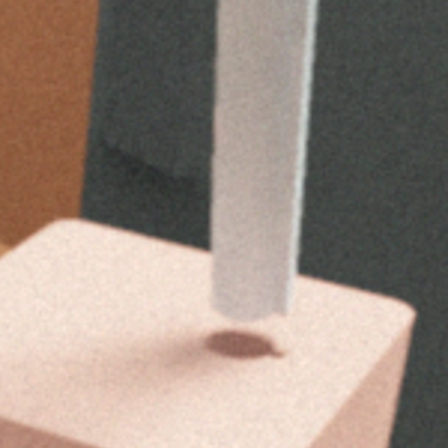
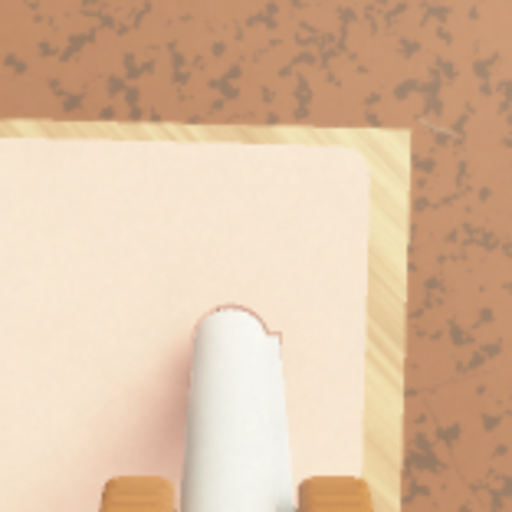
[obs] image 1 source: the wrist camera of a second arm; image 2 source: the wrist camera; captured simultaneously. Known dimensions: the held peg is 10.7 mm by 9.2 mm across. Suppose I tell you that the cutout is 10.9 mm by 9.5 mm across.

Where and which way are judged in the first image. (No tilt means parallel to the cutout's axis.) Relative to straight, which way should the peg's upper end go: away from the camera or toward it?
Its upper end should go away from the camera.
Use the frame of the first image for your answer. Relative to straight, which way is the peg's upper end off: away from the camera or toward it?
Its upper end is off toward the camera.
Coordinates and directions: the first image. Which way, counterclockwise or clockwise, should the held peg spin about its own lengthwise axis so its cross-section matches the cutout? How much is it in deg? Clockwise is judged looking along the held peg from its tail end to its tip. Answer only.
1° clockwise
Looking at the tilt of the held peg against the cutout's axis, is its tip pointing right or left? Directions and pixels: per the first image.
Right
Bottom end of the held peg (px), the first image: [245, 302]
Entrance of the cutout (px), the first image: [238, 342]
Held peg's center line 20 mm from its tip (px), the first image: [251, 178]
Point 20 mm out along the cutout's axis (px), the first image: [259, 201]
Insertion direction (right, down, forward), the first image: [-0.05, 0.87, 0.50]
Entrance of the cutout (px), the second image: [230, 344]
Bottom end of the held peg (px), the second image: [230, 343]
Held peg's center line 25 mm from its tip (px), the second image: [229, 406]
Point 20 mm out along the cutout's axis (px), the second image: [228, 341]
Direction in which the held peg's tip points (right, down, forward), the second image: [0.00, -0.32, 0.95]
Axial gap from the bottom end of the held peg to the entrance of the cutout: 6 mm
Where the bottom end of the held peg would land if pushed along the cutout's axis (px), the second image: [230, 344]
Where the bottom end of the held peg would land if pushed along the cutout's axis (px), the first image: [239, 342]
